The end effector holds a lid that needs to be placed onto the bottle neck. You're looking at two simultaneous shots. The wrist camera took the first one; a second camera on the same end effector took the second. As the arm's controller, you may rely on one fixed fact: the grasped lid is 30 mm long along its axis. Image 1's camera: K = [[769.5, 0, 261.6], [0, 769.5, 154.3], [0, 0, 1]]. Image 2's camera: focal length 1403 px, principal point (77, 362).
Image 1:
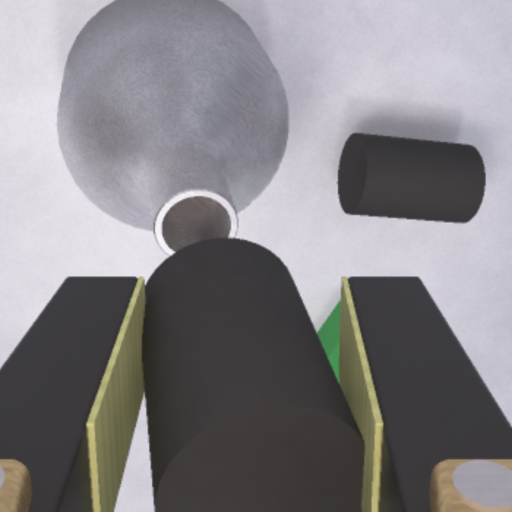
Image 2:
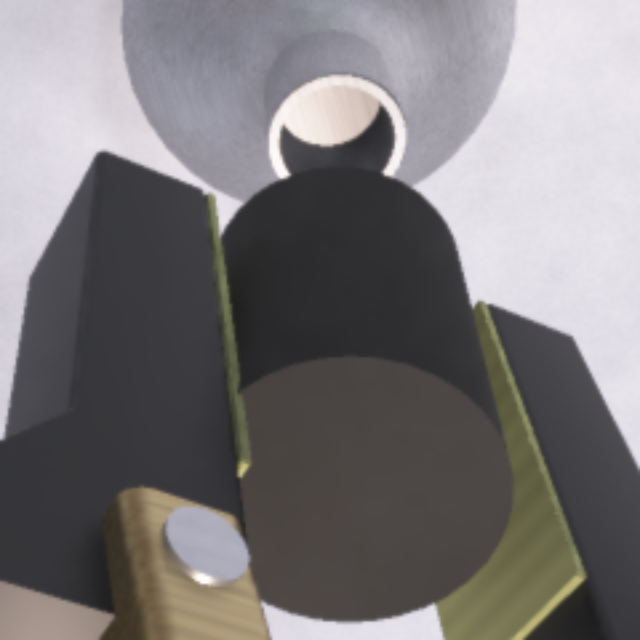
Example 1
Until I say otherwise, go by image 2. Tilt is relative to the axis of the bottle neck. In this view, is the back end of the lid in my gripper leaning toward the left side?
Yes
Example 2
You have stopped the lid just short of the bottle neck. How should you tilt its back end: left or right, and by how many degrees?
Right, 2°
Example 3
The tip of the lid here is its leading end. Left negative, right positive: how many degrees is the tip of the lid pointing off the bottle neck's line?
2°
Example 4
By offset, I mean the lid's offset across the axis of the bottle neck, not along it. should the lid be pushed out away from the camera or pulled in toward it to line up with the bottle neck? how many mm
pulled in toward the camera, 2.4 mm
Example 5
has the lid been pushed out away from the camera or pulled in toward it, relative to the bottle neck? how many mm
pushed out away from the camera, 2.4 mm
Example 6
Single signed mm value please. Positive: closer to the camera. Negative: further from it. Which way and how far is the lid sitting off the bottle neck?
-2.4
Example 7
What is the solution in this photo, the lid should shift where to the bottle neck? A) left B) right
B
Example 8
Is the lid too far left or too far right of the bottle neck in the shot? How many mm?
Left, 2.2 mm
